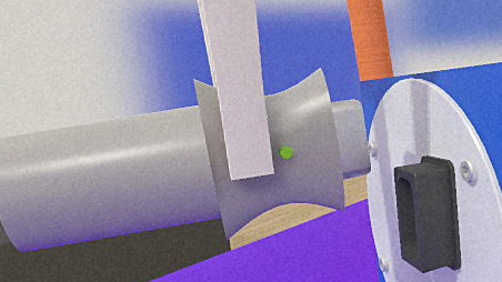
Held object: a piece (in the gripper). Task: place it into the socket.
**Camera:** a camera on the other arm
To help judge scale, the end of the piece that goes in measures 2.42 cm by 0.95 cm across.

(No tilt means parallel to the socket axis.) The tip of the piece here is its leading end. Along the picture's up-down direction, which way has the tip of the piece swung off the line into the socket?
Upward

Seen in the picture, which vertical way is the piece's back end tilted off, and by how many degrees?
Down, 2°

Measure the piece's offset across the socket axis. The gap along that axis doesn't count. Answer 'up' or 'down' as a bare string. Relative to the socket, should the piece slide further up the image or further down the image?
down

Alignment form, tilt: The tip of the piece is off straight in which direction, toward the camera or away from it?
The tip is off straight by 3° toward the camera.

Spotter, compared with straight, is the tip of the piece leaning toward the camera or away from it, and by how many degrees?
Toward the camera, 3°

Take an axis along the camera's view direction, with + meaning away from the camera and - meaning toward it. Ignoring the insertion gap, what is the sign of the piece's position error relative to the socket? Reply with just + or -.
+

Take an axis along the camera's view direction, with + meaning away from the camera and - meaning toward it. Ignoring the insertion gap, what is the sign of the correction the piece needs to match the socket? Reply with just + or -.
-

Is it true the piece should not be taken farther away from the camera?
Yes
